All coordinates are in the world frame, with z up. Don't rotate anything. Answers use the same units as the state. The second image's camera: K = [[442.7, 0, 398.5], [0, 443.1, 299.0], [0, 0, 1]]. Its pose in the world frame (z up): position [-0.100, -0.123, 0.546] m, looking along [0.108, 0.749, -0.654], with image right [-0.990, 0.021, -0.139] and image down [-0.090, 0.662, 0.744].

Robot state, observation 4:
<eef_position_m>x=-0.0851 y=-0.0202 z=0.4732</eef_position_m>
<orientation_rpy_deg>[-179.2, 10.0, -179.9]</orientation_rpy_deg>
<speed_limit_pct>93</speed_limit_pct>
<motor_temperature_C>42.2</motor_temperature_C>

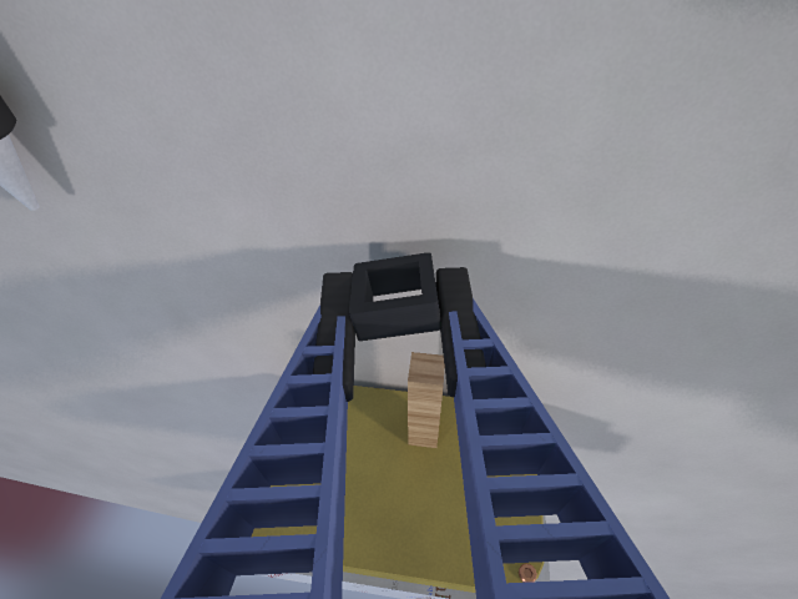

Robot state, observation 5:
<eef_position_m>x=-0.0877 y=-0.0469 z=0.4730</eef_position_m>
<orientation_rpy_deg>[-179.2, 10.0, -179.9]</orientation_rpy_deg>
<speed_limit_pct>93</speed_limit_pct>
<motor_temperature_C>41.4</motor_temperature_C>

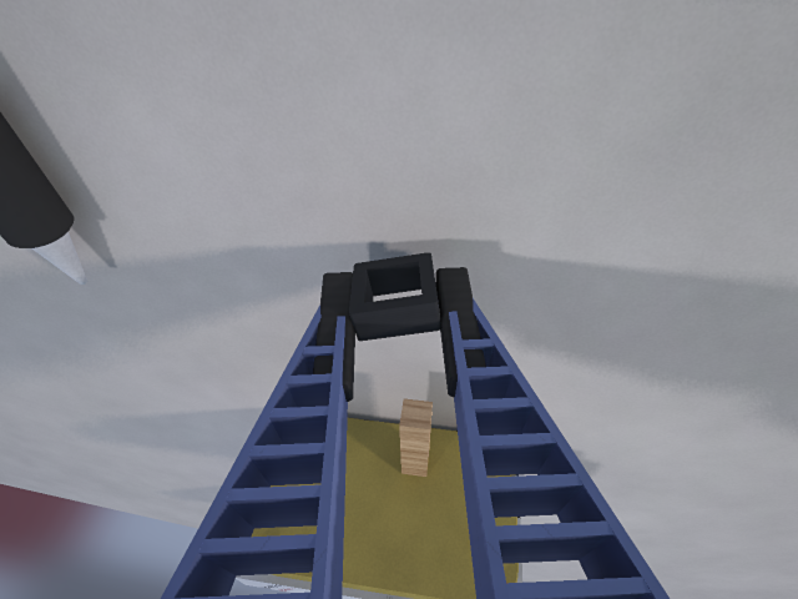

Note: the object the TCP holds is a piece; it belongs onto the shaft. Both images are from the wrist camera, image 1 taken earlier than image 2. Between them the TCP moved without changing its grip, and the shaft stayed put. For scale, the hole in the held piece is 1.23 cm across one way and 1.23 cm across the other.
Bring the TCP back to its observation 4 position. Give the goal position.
x=-0.0851 y=-0.0202 z=0.4732
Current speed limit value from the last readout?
93%
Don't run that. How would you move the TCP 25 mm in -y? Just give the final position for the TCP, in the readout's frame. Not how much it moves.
x=-0.0877 y=-0.0719 z=0.4730
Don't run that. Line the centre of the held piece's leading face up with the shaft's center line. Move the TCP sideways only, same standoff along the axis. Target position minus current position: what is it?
x=-0.0045 y=0.0000 z=-0.0004
